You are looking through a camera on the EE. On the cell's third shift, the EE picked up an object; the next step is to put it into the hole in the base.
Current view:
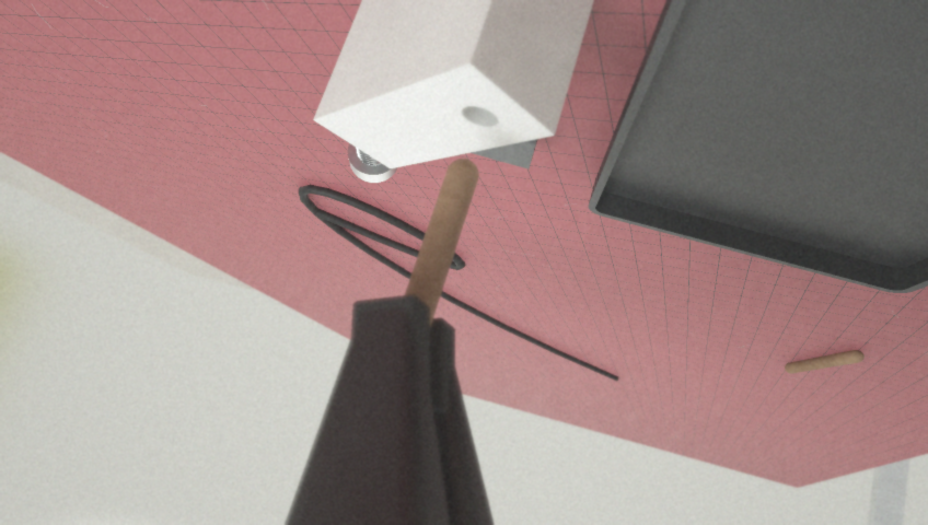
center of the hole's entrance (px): [479, 117]
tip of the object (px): [467, 160]
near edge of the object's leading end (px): [468, 157]
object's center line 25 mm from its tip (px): [427, 280]
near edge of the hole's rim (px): [482, 108]
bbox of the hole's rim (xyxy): [461, 106, 497, 127]
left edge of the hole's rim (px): [461, 111]
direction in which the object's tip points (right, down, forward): [0.29, -0.92, 0.27]

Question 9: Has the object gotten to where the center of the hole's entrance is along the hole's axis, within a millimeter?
no
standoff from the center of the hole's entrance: 9.4 mm
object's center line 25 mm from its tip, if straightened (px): [427, 281]
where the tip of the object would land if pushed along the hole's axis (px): [481, 118]

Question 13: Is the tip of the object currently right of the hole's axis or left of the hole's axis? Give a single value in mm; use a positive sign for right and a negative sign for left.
0.3

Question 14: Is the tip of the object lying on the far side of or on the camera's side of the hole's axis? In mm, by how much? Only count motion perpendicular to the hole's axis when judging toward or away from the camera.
far side, 0.3 mm
